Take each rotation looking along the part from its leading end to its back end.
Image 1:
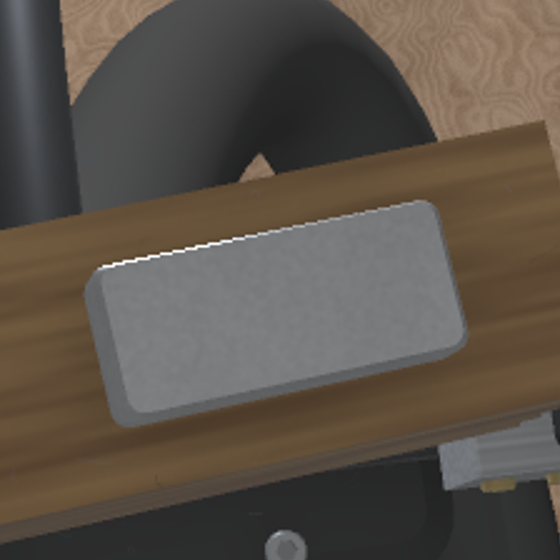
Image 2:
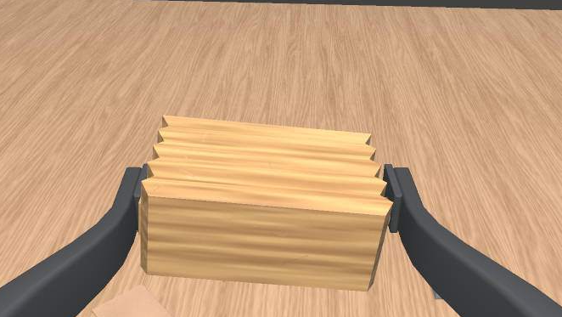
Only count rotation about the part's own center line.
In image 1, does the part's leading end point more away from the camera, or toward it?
toward
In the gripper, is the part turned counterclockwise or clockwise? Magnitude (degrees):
counterclockwise, 6°
